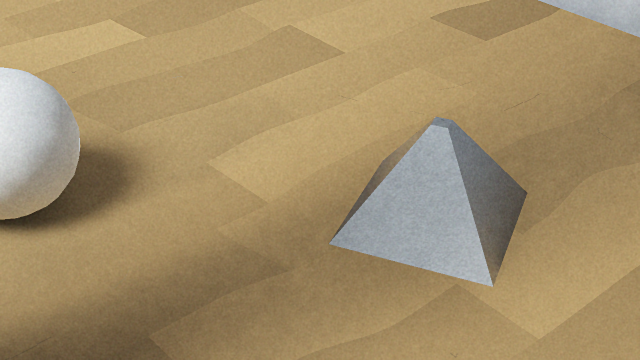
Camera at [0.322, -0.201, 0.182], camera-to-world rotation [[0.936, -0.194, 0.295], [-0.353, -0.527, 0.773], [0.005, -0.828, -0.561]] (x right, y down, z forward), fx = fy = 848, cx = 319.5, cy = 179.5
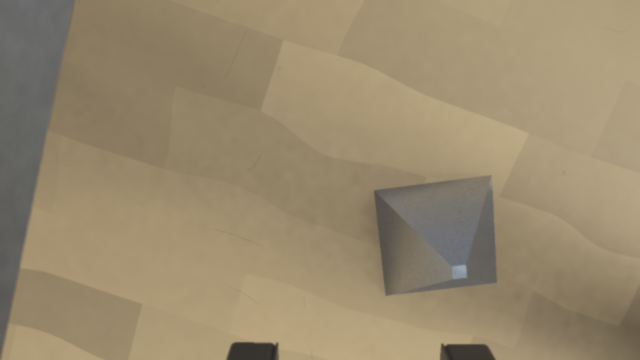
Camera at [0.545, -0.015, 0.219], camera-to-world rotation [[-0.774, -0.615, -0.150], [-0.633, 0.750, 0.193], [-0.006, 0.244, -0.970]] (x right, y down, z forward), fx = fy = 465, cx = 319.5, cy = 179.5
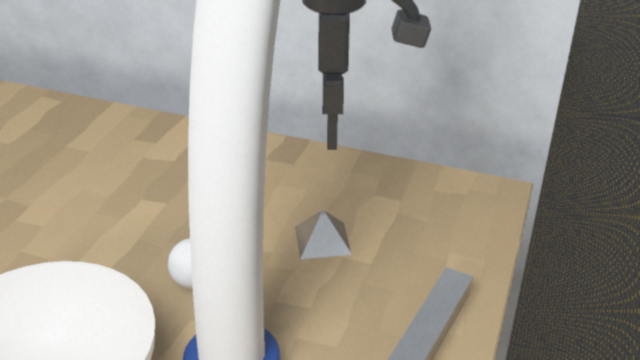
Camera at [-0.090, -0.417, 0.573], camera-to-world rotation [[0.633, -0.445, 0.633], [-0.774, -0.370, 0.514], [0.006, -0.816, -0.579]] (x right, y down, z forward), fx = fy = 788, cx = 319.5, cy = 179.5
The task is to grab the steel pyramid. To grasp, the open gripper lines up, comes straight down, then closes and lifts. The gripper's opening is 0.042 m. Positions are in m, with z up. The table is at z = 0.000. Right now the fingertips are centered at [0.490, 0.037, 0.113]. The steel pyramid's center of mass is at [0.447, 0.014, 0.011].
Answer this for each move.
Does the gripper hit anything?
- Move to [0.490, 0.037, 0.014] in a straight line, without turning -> Yes
